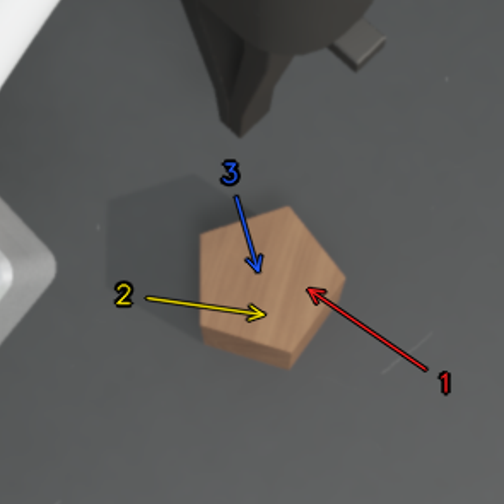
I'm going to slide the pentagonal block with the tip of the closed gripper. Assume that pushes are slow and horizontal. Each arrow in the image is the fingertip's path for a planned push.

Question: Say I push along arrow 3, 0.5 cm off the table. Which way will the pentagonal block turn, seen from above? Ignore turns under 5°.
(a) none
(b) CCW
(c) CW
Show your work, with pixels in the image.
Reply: The push goes from [236, 197] to [257, 270].
In the image, it goes mostly down.
The center of mass is at [264, 290]. Projected to the push's height, it's at [264, 298].
The push's line passes through the center of mass.
Pushing down, through the center of mass, slides it with almost no turn.
Answer: a
